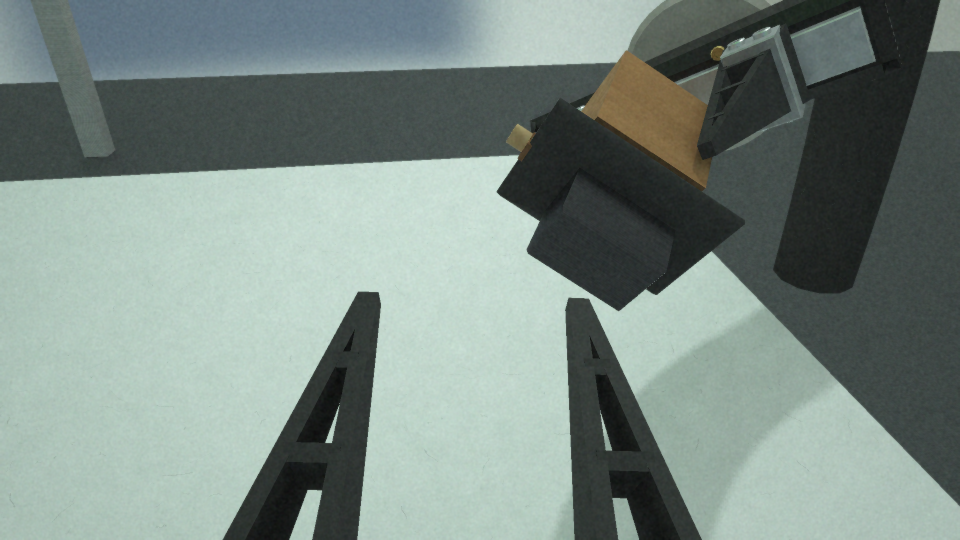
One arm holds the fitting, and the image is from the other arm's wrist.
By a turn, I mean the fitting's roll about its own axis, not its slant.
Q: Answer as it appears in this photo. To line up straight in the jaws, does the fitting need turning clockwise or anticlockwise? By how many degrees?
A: 29.1° clockwise
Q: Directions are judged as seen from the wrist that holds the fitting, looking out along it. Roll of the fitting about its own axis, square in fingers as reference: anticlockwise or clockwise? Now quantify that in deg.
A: 29.1° clockwise
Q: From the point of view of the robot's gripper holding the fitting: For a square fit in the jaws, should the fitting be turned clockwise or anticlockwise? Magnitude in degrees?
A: 29.1° anticlockwise
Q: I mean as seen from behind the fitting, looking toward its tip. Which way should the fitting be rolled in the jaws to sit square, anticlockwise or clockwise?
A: anticlockwise
